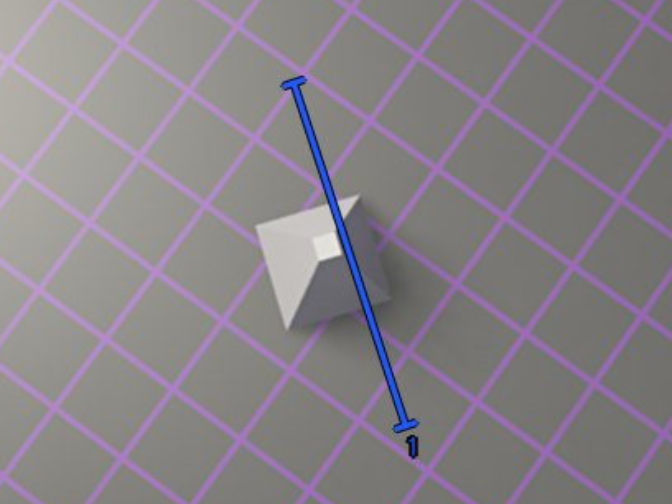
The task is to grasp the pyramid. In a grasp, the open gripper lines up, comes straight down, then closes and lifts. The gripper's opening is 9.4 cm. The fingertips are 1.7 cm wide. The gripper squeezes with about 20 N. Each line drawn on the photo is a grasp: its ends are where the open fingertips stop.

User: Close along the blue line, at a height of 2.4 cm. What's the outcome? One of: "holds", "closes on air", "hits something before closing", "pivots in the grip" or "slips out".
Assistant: holds
